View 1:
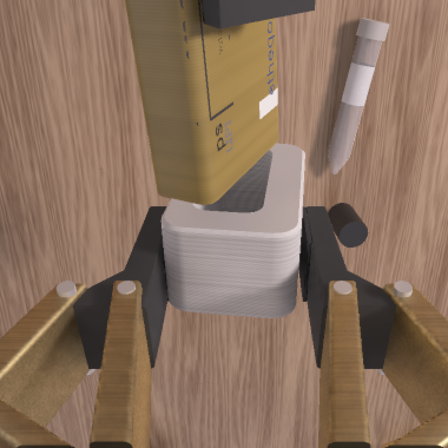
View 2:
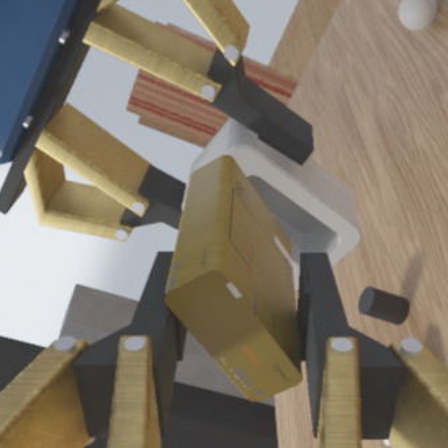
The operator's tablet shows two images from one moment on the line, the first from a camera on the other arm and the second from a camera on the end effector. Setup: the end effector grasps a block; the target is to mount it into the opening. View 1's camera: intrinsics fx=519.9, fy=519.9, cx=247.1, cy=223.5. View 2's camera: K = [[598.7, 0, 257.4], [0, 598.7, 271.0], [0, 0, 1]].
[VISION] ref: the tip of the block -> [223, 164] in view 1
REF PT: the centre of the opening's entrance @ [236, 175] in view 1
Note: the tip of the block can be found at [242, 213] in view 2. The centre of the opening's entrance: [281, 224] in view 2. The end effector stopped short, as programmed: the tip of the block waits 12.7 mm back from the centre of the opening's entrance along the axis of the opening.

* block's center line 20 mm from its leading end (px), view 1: [216, 92]
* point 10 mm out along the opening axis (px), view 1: [236, 146]
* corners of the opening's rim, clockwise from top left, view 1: [216, 145], [273, 148], [262, 214], [189, 209]
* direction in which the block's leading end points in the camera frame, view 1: [0.05, 0.84, 0.54]
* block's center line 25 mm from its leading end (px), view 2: [240, 251]
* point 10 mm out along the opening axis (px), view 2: [282, 239]
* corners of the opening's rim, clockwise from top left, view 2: [250, 170], [346, 239], [309, 272], [215, 208]
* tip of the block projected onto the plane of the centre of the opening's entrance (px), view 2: [243, 194]
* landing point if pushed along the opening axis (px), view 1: [223, 204]
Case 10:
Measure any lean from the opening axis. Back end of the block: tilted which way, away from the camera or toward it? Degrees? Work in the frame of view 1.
Toward the camera, 2°
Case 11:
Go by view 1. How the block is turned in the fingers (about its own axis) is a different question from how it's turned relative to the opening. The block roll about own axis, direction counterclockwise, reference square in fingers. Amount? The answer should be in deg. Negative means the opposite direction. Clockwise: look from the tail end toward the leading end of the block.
32
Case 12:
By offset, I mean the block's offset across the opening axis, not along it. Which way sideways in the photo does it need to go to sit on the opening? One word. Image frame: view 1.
right
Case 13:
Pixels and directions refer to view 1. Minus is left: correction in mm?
3.9 mm
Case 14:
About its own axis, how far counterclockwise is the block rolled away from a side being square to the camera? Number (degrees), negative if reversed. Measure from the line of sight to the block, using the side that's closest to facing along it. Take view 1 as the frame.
-31
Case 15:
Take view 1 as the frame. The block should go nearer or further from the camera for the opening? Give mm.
Further, 18.9 mm.
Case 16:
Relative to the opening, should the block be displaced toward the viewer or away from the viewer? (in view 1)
Away from the viewer
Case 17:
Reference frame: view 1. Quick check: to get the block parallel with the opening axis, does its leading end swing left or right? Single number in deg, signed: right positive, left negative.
-4
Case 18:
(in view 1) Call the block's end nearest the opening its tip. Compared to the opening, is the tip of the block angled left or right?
Right.
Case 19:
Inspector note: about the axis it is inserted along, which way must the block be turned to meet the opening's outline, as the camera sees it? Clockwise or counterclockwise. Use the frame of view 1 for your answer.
counterclockwise
